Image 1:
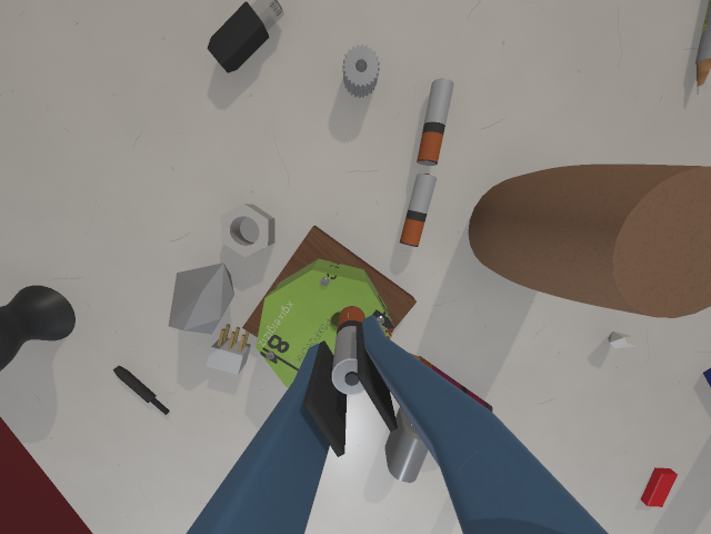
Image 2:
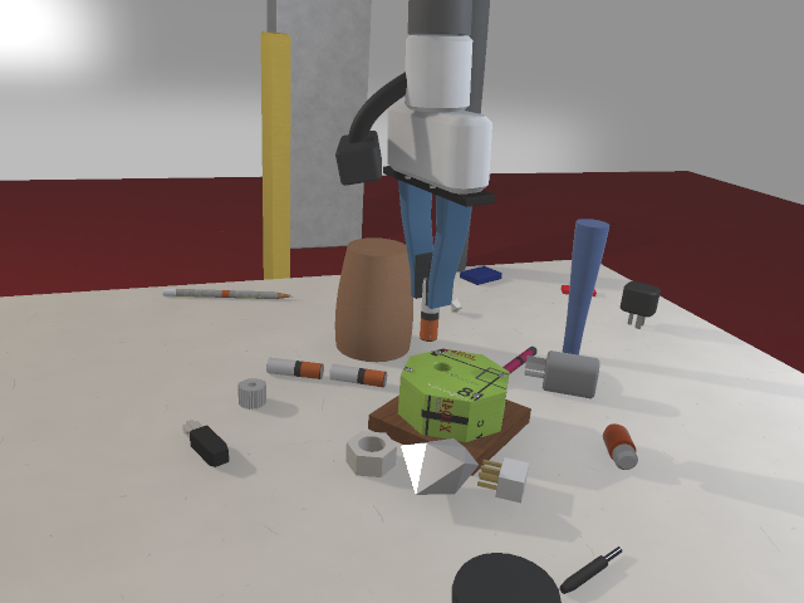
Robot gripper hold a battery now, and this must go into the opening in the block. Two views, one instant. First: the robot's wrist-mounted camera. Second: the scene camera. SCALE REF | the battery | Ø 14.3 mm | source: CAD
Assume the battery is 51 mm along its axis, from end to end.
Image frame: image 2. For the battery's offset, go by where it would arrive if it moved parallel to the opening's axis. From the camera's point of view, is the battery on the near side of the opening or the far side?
The far side.
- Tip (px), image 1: [351, 318]
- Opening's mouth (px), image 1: [341, 322]
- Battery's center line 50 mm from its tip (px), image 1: [352, 377]
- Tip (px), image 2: [428, 338]
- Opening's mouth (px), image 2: [442, 366]
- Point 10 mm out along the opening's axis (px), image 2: [443, 355]
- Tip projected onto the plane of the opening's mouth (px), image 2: [426, 362]
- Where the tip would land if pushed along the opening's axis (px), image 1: [351, 303]
